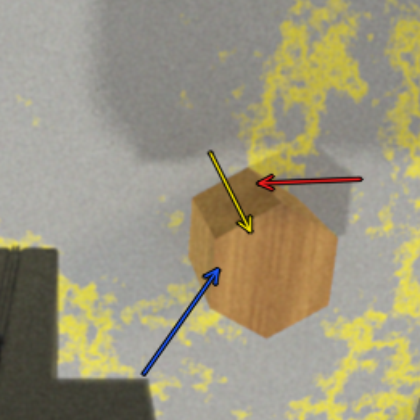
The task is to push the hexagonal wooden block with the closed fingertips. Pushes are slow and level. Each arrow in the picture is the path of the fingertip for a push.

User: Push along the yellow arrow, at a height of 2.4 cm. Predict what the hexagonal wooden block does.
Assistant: It slides along with almost no turn.
